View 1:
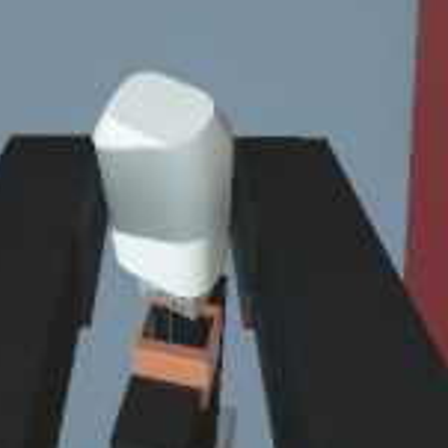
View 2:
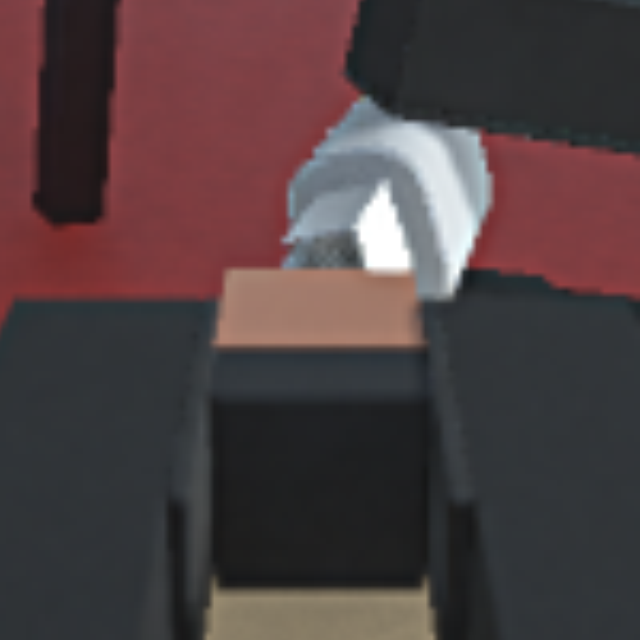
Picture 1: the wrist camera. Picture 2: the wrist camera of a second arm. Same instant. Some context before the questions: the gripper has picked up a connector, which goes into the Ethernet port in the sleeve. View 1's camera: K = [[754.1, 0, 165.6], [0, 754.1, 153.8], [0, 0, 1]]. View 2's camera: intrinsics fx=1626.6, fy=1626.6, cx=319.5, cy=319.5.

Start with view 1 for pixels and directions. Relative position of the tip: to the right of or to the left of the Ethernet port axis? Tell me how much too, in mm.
Left, 0.5 mm
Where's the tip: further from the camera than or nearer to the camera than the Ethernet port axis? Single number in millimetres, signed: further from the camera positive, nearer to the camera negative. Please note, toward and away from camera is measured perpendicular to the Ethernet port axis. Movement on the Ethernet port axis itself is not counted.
-1.4
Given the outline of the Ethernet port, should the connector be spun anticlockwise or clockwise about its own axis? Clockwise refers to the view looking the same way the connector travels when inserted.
Anticlockwise
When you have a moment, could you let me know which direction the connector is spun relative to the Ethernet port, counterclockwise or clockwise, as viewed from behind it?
Clockwise
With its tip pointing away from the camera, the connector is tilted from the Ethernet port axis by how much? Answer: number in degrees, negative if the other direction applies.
12
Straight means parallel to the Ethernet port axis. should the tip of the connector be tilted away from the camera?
no
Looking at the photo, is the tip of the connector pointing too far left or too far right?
It's pointing too far right.
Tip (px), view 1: (175, 292)
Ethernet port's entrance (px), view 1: (178, 327)
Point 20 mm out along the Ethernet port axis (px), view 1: (178, 260)
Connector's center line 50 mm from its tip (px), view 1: (162, 121)
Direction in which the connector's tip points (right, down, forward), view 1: [0.05, 0.60, 0.80]
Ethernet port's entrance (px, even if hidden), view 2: (320, 354)
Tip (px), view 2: (336, 297)
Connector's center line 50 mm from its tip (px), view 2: (425, 151)
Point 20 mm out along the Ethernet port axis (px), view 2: (320, 268)
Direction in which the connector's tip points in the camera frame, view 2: [-0.21, 0.35, -0.91]
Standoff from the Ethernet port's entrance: 12.5 mm
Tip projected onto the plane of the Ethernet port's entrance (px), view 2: (338, 353)
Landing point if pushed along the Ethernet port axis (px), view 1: (175, 332)
